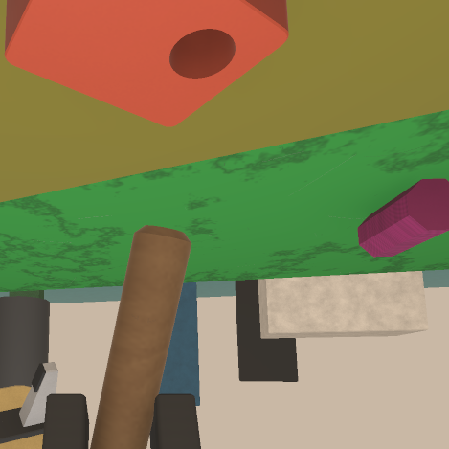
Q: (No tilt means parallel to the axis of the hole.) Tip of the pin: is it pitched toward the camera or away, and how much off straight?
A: Toward, 12°

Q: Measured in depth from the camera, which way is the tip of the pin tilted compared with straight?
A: Toward the camera

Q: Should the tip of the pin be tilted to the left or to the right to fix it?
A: The tip should be tilted to the left.

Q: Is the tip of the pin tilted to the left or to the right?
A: The tip is tilted to the right.

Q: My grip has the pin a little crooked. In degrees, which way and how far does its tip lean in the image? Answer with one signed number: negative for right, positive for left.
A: -14°

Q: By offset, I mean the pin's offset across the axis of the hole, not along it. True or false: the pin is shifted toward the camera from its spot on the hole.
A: False

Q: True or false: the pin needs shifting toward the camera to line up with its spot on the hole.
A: True

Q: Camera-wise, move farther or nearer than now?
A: Nearer

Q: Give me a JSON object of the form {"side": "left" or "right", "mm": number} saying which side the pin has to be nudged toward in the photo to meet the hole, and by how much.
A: {"side": "right", "mm": 9.5}

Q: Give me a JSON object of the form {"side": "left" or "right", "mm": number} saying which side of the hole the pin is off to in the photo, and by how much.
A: {"side": "left", "mm": 9.5}

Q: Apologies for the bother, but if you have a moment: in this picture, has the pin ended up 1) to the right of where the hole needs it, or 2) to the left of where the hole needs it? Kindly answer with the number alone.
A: 2
